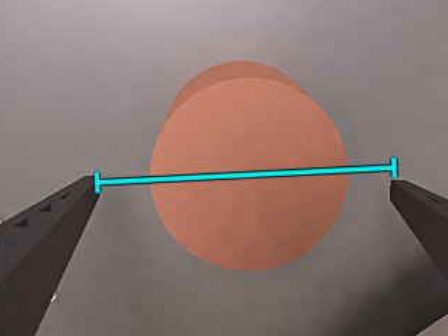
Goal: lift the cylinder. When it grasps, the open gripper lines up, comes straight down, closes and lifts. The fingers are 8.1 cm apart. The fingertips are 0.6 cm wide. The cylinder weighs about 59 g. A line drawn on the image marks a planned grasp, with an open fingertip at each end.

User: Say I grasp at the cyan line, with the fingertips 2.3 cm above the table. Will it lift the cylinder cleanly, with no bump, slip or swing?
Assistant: Yes.
